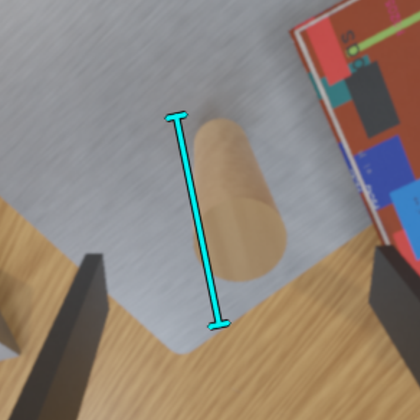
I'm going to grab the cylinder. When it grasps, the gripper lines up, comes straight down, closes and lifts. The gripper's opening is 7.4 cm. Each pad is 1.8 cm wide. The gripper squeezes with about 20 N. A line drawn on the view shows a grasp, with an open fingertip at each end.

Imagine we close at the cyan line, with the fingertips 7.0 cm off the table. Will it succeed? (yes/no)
no
